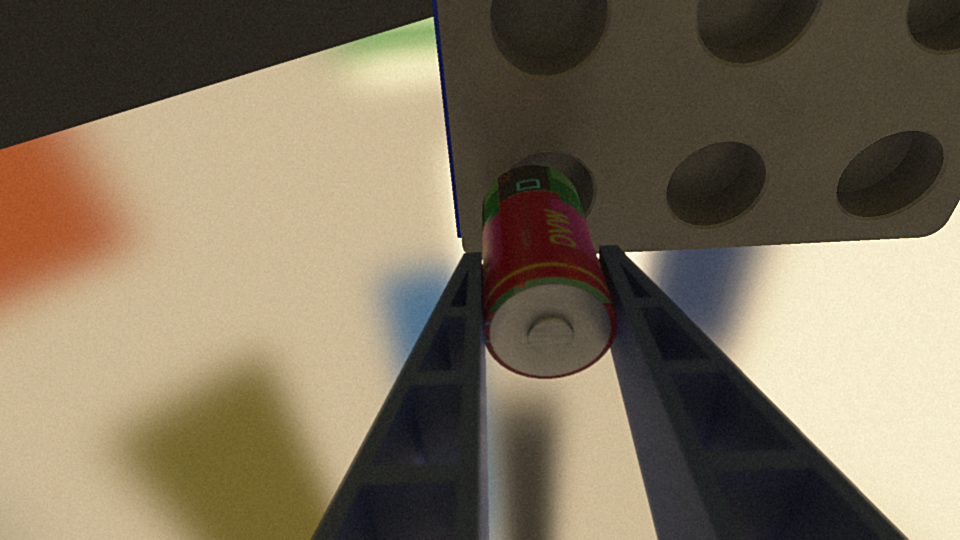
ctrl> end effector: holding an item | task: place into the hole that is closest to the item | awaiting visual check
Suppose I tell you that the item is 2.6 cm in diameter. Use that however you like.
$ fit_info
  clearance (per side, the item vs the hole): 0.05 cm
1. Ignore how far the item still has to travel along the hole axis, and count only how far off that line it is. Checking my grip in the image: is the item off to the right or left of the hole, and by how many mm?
Left, 4.8 mm

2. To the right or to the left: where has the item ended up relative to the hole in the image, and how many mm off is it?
To the left, 4.8 mm

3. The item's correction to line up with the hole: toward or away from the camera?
Away

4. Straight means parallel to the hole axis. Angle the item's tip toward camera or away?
toward
